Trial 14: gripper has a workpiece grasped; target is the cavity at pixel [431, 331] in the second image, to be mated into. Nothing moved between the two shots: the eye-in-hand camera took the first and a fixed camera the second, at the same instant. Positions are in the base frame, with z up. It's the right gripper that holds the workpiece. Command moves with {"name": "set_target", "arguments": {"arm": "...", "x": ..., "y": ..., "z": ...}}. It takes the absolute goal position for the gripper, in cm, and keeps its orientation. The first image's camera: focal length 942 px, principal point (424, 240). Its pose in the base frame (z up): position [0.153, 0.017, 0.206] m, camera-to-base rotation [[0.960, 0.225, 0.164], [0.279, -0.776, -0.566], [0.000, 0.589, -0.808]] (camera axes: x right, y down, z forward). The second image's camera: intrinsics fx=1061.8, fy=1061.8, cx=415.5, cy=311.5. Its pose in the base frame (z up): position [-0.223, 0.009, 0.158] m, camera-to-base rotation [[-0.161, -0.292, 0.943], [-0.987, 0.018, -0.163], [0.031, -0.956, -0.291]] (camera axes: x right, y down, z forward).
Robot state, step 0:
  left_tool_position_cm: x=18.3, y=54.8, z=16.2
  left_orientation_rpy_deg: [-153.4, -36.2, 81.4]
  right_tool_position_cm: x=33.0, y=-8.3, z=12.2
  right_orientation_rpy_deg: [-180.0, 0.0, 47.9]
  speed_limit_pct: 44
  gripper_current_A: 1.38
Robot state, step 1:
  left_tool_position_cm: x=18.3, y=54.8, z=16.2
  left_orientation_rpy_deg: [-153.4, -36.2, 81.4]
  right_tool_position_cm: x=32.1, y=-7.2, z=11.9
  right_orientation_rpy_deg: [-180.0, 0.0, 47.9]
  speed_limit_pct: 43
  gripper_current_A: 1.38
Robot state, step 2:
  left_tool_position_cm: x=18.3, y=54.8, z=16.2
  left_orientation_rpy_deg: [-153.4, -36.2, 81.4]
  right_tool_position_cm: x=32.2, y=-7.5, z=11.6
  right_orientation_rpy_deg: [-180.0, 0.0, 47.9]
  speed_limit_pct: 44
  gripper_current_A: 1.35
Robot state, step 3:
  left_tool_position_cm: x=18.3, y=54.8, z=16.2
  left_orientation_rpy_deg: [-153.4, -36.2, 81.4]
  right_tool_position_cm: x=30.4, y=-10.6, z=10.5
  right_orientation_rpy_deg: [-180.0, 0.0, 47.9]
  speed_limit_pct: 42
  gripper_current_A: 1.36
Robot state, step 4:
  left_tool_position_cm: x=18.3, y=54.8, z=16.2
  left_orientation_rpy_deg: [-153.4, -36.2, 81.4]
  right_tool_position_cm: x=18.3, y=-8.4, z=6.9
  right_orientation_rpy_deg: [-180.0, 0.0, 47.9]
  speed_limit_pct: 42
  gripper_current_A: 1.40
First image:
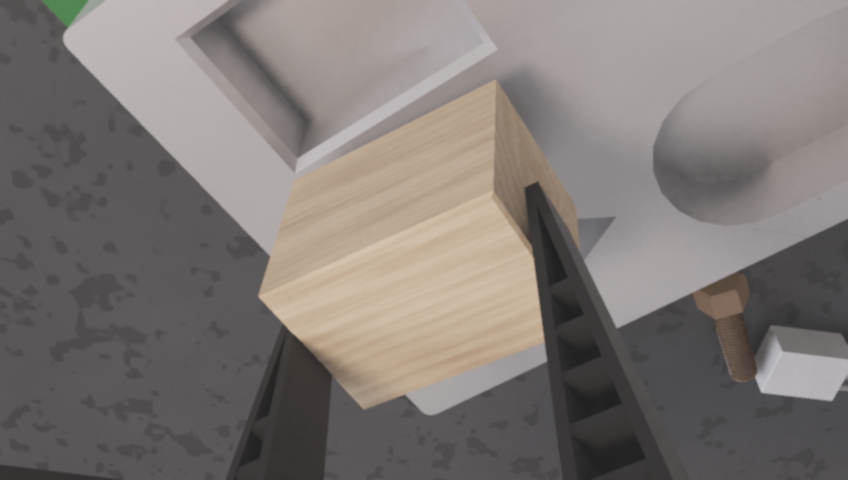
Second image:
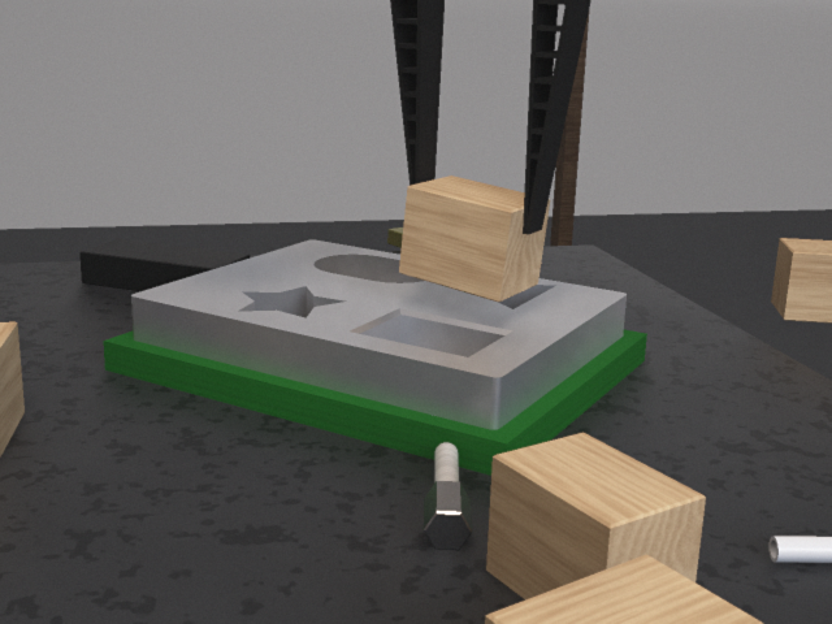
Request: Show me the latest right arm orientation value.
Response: [-180.0, 0.0, 47.9]

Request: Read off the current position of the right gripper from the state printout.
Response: x=18.3, y=-8.4, z=6.9

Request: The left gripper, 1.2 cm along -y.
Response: {"name": "set_target", "arguments": {"arm": "left", "x": 18.3, "y": 53.6, "z": 16.2}}
